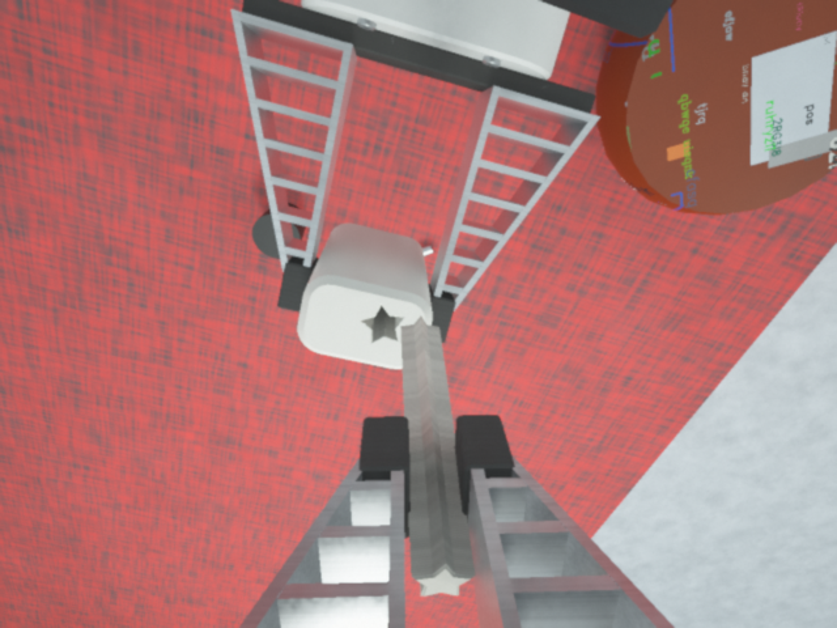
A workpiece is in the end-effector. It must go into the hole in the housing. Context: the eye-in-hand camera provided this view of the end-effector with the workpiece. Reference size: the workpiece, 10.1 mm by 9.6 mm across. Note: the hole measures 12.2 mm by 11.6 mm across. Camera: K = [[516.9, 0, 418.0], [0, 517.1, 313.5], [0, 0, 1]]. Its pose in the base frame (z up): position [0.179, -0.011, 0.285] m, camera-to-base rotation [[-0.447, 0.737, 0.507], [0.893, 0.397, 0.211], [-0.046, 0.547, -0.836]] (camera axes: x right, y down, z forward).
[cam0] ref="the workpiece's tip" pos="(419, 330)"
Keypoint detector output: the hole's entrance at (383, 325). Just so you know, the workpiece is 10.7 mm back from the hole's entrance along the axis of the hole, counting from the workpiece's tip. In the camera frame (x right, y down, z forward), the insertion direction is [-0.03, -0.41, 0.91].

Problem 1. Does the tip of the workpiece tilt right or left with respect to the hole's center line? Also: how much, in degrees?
left, 1°

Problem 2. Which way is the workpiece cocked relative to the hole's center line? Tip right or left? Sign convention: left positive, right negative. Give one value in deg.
1

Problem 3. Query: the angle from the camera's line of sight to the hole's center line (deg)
26°

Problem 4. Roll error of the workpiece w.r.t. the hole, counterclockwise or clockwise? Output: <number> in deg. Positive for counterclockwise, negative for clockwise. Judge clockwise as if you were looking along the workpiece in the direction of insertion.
-7

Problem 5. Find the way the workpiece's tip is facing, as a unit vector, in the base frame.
[0.01, -0.11, -0.99]

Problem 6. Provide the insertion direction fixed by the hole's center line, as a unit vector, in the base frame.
[0.18, 0.00, -0.98]

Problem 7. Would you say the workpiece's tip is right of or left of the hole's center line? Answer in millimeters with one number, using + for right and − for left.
9.8

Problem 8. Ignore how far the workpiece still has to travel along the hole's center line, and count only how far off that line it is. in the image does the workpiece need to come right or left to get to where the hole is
left

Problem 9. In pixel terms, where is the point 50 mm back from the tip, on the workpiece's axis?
(434, 495)

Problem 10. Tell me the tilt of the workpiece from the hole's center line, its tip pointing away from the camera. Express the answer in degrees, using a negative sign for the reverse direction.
-11

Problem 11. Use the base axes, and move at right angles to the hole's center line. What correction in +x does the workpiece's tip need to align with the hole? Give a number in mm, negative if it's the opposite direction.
7.4

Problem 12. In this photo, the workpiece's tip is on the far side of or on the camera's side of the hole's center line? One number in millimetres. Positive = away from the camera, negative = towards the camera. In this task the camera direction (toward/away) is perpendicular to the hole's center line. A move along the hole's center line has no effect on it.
-3.6

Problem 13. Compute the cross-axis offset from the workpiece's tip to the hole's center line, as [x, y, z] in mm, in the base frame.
[7.4, -7.3, 1.3]

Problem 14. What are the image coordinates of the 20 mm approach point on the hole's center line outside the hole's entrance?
(380, 360)

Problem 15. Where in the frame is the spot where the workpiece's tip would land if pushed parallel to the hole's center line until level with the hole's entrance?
(418, 313)

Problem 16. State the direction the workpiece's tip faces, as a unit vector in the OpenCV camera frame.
[-0.05, -0.58, 0.81]

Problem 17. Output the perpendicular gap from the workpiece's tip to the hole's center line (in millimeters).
10.4 mm
